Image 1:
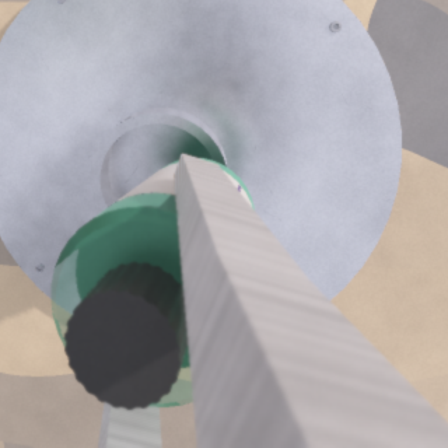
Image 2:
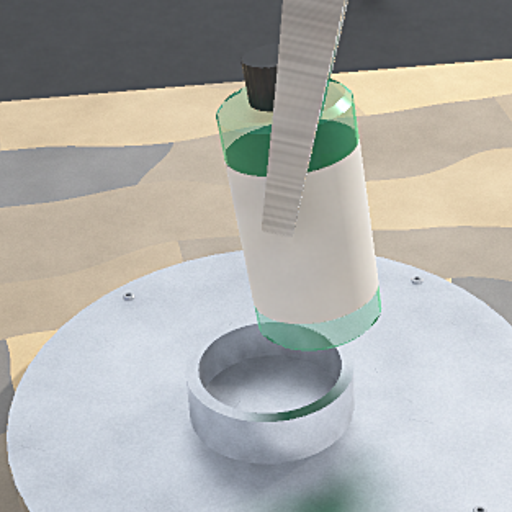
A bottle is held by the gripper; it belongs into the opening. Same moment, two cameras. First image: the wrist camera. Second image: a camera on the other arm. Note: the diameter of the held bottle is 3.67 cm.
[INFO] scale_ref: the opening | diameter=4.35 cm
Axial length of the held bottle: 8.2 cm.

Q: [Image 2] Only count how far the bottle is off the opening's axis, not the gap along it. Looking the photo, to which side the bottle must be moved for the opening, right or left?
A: Left
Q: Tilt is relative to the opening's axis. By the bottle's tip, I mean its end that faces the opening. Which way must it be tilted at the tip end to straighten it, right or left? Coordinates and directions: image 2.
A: left
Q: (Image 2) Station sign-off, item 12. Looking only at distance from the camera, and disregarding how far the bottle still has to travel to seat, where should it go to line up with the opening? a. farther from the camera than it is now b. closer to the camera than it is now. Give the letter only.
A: a
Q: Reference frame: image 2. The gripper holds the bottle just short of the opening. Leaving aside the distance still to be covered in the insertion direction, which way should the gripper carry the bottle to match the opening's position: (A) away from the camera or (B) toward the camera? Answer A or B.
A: A
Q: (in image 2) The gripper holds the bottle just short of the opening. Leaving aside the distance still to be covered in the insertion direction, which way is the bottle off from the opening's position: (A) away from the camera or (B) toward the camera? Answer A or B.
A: B
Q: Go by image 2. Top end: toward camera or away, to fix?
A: toward
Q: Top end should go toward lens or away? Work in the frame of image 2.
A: toward
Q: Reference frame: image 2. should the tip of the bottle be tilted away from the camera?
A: yes
